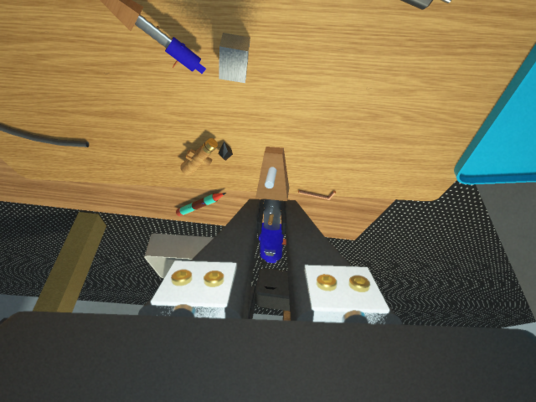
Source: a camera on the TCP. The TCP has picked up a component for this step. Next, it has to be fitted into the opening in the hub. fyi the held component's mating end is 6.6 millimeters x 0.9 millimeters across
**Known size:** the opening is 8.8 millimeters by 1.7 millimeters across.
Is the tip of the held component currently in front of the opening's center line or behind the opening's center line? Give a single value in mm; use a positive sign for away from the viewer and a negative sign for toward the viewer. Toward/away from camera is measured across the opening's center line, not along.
1
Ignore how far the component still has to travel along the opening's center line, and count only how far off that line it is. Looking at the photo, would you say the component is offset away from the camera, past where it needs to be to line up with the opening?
Yes
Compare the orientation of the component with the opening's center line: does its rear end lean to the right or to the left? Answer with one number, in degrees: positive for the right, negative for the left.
0
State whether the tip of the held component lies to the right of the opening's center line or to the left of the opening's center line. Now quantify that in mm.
0 mm
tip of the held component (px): (270, 262)
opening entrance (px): (269, 288)
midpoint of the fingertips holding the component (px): (272, 203)
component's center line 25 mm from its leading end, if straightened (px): (271, 233)
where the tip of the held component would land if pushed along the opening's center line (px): (270, 286)
